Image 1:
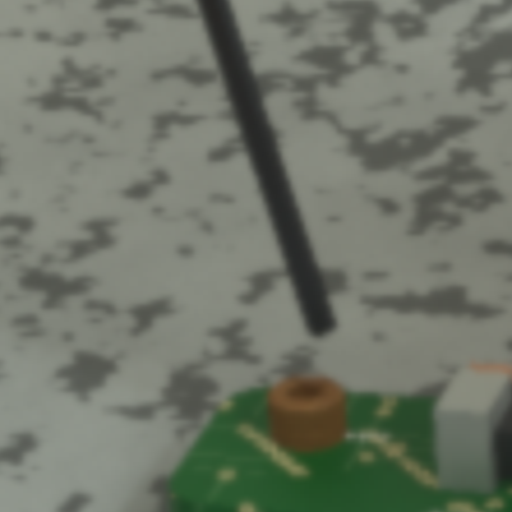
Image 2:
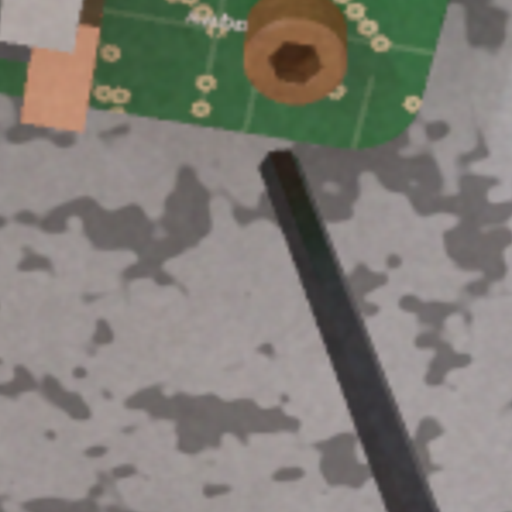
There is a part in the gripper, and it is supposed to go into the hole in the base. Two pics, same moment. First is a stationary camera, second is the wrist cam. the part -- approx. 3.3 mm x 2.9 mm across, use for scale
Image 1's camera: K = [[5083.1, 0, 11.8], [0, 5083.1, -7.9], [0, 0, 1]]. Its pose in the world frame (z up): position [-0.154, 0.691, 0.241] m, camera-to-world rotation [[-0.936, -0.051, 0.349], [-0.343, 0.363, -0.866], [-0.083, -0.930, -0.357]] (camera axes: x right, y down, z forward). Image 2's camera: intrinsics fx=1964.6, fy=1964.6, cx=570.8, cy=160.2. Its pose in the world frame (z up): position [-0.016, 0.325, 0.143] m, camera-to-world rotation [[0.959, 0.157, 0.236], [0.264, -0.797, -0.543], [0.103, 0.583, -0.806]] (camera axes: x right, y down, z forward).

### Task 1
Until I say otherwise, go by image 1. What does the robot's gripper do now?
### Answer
Tilt the part's tail end 14° right and 5° closer to the camera, pivoting on its tip. Turn it 11° clockwise, as seen from its tail end. Shift the part 0.0022 m left and 0.0067 m closer to the camera. Then push it straight in.
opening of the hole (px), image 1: x=305, y=390
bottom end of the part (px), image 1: x=323, y=331
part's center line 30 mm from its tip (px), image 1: x=235, y=68
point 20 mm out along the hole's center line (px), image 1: x=293, y=212
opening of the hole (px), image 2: x=295, y=64
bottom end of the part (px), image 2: x=278, y=162
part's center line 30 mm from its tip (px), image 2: x=383, y=435
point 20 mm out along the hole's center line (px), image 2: x=292, y=221
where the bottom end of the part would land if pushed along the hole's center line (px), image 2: x=279, y=137
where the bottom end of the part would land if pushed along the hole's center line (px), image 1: x=325, y=360
